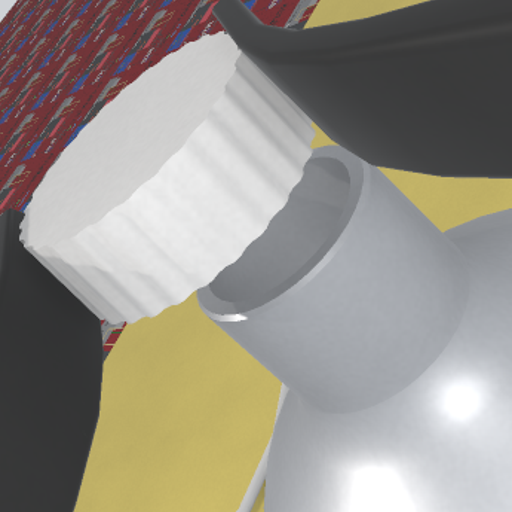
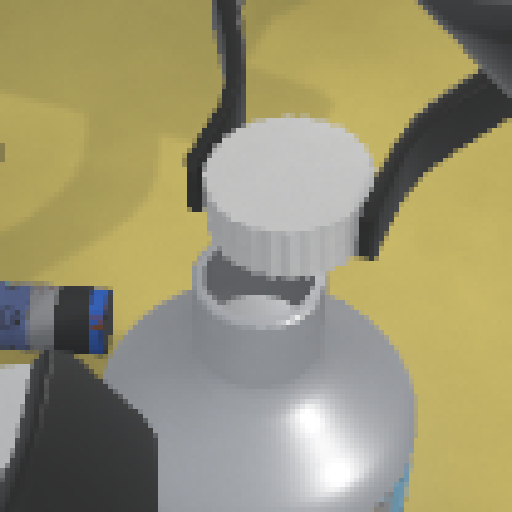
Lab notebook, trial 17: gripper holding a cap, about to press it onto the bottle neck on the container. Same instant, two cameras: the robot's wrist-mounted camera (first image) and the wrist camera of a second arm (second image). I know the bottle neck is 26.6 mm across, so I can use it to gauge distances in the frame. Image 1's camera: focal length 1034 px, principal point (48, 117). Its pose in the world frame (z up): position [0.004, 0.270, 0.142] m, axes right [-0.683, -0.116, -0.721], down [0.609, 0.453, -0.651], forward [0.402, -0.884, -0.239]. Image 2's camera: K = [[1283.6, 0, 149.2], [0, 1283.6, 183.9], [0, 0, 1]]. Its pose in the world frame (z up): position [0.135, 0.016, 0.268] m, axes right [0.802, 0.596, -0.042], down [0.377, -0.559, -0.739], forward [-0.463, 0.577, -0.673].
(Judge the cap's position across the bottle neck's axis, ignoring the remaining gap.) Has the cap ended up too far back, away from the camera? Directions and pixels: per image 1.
No

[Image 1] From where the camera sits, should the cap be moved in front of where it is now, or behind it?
behind

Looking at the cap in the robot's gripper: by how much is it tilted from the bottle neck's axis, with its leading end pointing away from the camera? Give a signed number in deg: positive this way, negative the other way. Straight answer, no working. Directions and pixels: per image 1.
-2

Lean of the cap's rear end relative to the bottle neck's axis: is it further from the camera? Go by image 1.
Yes
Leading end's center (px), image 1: (197, 210)
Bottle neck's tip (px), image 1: (275, 227)
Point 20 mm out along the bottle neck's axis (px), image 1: (158, 117)
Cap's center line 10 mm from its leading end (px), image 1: (136, 148)
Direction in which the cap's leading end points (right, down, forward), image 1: [0.69, 0.69, 0.21]
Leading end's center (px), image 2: (289, 216)
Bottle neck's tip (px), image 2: (258, 275)
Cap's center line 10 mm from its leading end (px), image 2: (288, 179)
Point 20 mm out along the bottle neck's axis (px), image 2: (260, 201)
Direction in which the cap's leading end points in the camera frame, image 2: [0.09, 0.73, 0.68]
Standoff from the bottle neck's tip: 11.4 mm
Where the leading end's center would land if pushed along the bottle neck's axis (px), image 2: (287, 258)
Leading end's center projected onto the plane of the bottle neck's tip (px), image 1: (266, 273)

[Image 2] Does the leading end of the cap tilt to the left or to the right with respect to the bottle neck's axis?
Right

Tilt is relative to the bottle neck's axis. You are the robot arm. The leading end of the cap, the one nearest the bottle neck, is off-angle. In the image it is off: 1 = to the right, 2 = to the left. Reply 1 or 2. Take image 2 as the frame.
1
